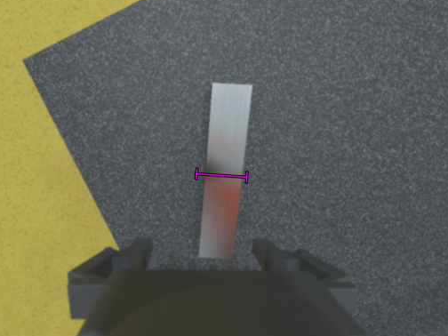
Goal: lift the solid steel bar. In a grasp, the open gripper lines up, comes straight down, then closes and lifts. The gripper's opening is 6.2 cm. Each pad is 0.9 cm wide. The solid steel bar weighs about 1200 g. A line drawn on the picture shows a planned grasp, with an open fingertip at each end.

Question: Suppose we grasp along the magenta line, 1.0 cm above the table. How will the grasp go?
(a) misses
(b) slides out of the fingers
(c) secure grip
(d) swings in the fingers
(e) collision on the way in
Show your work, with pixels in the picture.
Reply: Open fingertips: (196, 173) and (246, 177)
Way in: clear.
The fingers overlap it by 0.7 cm from their tips.
Width at the pads: 4.3 cm
Once gripped, the pads press on it head-on.
Weight: about 1200 g
Center of mass: (222, 176), 0.3 cm horizontally from the middle of where it's gripped
The pads can hold that.
Answer: c
